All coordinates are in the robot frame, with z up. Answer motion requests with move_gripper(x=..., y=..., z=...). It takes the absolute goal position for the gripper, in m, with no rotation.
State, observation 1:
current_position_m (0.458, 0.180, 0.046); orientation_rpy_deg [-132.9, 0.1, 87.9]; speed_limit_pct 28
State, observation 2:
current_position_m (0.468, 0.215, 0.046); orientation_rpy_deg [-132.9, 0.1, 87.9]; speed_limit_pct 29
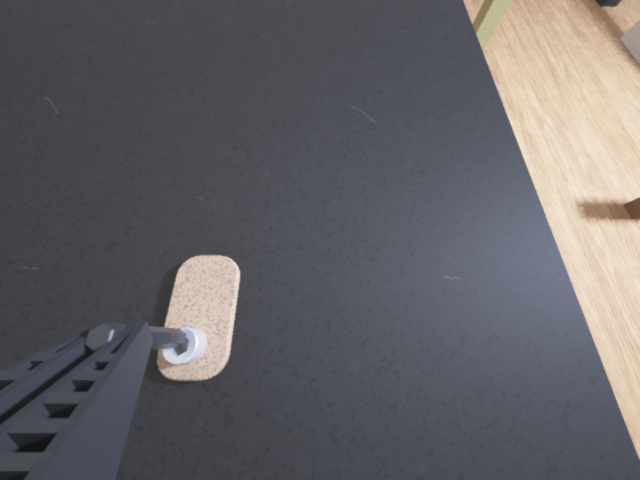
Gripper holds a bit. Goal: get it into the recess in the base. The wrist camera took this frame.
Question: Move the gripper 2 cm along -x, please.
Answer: move_gripper(x=0.448, y=0.215, z=0.046)
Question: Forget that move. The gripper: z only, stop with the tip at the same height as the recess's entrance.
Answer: move_gripper(x=0.468, y=0.215, z=0.045)
